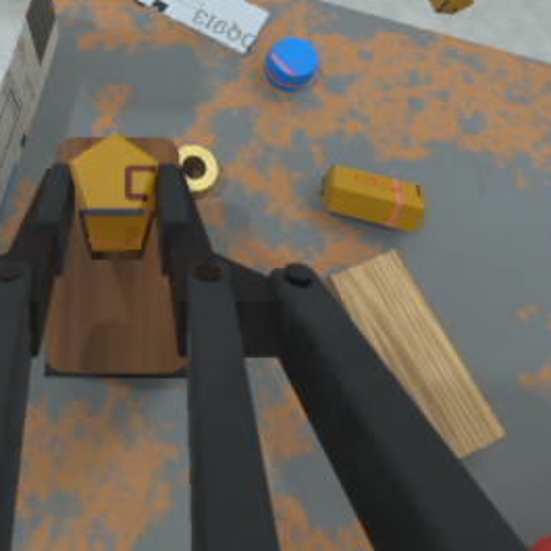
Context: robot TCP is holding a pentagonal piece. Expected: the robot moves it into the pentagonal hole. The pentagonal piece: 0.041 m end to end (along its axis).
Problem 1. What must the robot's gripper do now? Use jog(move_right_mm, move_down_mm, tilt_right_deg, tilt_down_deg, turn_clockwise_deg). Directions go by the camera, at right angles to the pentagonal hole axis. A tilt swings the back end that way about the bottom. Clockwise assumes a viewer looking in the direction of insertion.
jog(0.0, -0.1, 0, 0, 0)

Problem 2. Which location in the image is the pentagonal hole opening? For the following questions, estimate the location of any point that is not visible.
(116, 224)

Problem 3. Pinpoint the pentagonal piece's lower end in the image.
(116, 219)

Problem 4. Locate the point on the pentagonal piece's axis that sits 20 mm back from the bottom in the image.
(115, 200)

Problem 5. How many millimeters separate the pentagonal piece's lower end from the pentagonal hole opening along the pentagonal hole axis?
Unclear when looking along the axis: roughly 0 to 15 mm. A look from the side would help.

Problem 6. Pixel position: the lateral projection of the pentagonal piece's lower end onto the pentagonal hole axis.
(116, 218)

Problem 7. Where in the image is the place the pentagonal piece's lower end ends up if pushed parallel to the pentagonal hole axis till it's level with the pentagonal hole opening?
(116, 224)
